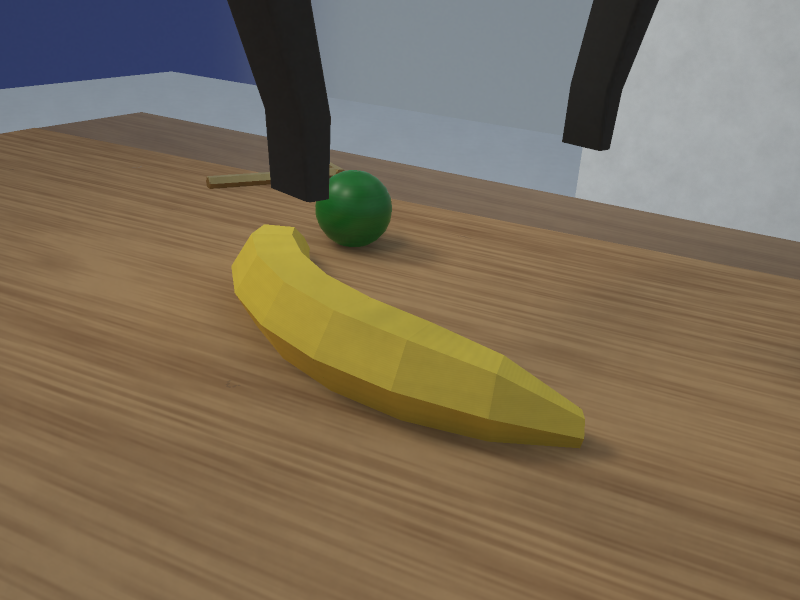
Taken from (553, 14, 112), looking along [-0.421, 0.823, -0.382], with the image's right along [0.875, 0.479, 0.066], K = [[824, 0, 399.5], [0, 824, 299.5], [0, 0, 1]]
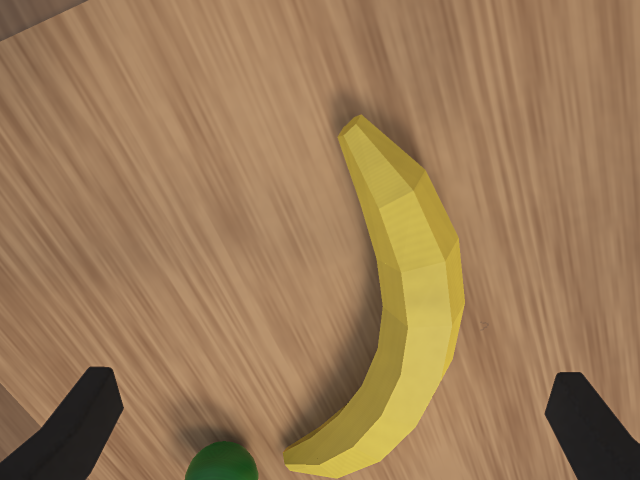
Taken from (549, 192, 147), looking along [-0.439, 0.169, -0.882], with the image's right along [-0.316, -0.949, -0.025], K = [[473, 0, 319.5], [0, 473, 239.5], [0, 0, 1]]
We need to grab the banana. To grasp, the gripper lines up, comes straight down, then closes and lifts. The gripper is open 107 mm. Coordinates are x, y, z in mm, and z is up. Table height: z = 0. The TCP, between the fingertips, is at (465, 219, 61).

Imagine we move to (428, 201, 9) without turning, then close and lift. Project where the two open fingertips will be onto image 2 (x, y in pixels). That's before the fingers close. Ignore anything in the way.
(266, 344) and (555, 347)

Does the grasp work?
Yes.

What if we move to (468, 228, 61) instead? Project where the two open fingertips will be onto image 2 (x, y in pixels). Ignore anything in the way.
(81, 385) and (513, 390)

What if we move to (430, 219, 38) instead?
(199, 410) and (531, 414)

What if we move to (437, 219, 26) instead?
(200, 368) and (516, 372)

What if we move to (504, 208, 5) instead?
(158, 159) and (501, 159)

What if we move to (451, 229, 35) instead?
(145, 364) and (488, 368)
